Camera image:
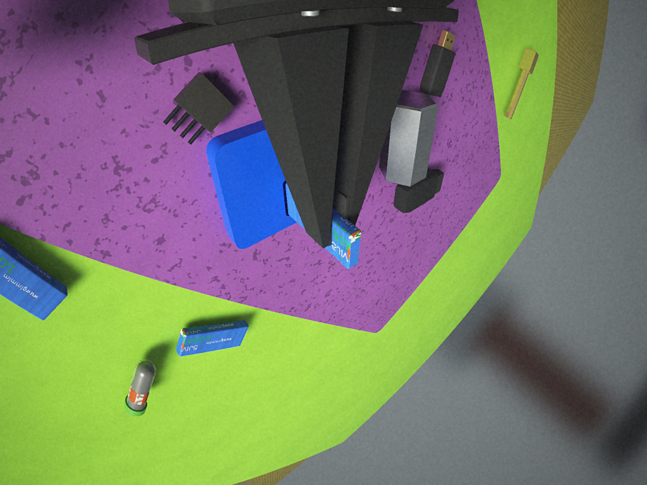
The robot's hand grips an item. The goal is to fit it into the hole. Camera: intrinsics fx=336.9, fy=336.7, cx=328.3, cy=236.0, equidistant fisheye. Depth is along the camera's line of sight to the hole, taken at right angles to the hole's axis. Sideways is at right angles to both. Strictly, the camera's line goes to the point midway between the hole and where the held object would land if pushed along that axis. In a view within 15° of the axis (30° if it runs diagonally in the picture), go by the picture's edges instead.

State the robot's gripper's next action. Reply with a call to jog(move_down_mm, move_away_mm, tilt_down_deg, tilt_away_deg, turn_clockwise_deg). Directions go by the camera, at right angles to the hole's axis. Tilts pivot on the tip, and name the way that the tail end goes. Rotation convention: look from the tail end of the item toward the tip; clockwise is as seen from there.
jog(0.0, 0.0, 0, 0, 0)
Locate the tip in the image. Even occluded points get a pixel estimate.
(291, 196)
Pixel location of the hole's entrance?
(291, 196)
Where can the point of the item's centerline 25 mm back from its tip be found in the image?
(319, 220)
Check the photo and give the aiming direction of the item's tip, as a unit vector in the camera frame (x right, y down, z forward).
[-0.62, -0.55, 0.56]
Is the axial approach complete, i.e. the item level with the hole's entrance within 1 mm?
yes
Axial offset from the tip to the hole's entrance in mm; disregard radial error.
0.2 mm
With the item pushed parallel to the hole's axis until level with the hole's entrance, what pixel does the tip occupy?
(291, 196)
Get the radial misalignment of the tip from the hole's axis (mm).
0.0
